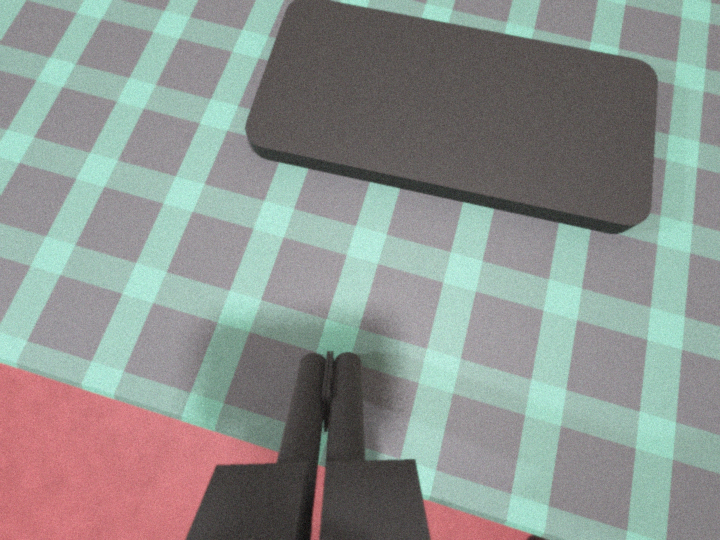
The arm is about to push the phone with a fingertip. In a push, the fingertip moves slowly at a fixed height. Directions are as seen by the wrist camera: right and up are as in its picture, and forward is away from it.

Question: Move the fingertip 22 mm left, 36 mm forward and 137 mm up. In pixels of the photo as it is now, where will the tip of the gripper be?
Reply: (288, 41)

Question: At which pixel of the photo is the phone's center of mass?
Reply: (452, 108)

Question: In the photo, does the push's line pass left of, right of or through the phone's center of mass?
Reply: Left of it

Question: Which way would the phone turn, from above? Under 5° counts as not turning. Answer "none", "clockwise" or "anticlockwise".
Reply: clockwise
